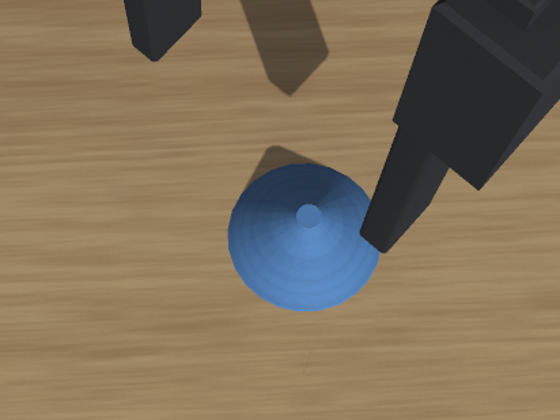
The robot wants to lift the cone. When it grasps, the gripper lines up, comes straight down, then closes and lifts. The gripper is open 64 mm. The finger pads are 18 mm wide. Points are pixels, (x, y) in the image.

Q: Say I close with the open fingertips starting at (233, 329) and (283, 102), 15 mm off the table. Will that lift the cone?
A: No.
